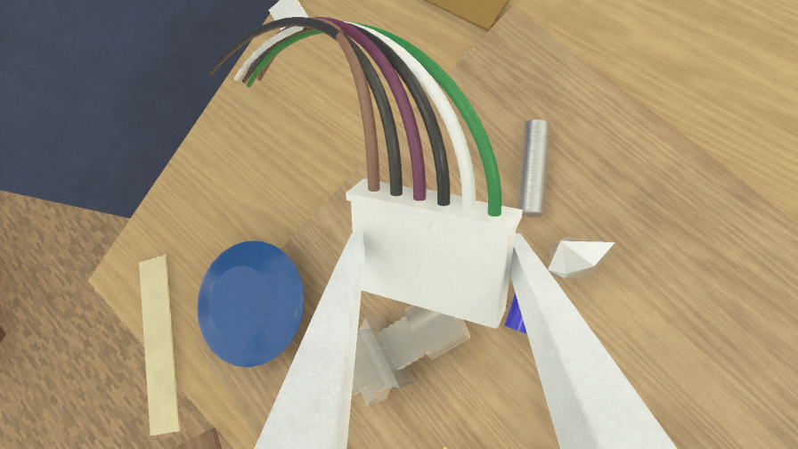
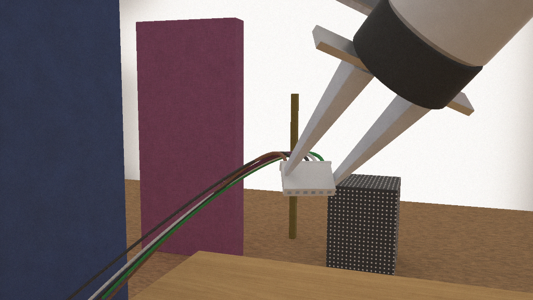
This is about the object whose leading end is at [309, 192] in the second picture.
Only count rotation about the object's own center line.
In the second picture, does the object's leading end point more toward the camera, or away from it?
toward
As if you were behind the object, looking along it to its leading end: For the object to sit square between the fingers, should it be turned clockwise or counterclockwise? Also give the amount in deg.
25 degrees counterclockwise
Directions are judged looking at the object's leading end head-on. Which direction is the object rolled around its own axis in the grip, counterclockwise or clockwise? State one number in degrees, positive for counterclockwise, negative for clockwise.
25
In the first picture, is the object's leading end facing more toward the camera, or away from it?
away
